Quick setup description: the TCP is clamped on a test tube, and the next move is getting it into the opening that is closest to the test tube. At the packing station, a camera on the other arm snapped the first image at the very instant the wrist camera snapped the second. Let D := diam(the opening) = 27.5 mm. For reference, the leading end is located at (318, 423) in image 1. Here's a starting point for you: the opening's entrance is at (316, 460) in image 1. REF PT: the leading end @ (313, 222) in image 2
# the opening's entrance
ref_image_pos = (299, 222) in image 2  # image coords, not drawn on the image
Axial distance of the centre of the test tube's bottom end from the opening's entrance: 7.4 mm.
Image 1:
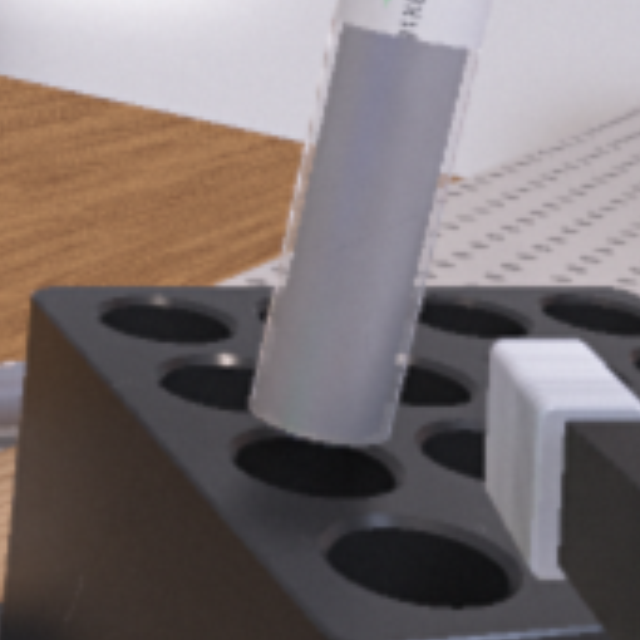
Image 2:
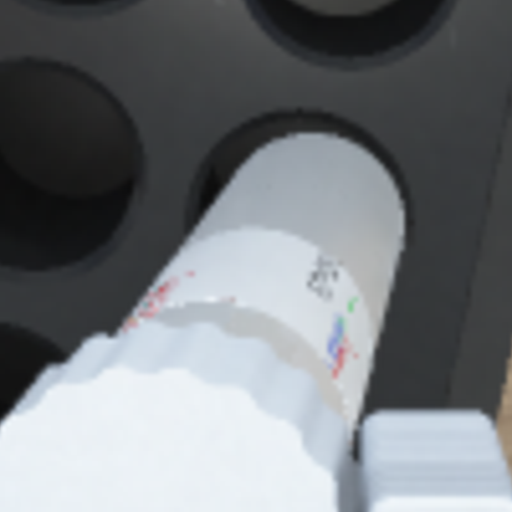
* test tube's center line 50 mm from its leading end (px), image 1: (384, 131)
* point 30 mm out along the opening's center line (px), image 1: (341, 291)
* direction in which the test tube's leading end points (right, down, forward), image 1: [-0.19, 0.95, 0.23]
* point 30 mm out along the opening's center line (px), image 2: (298, 268)
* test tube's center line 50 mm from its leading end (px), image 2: (272, 308)
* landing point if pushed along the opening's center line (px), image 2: (313, 212)
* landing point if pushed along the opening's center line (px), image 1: (312, 464)

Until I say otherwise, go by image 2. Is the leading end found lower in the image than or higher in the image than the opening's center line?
higher

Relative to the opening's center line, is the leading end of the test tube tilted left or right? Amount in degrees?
right, 5°

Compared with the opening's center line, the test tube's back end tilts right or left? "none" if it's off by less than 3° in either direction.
left
